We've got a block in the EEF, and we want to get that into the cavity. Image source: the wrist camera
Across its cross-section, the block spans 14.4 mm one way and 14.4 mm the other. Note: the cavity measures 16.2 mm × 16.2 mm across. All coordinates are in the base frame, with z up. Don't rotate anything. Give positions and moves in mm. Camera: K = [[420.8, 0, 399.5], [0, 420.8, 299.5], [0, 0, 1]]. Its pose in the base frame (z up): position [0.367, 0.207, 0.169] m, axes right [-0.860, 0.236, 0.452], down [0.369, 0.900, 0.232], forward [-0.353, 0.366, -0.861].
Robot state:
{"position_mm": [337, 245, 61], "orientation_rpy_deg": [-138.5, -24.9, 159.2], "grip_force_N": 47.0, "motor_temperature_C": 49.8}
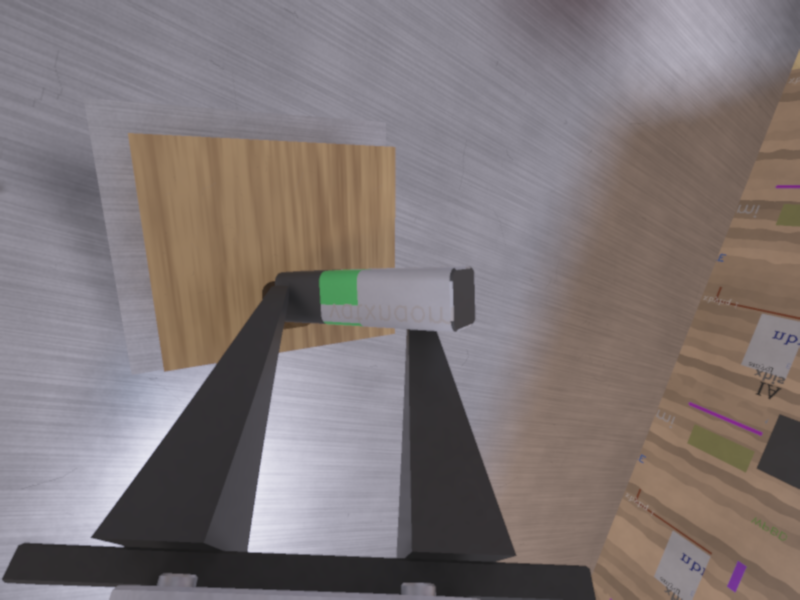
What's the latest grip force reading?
47.0 N
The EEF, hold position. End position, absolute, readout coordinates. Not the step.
[337, 245, 61]
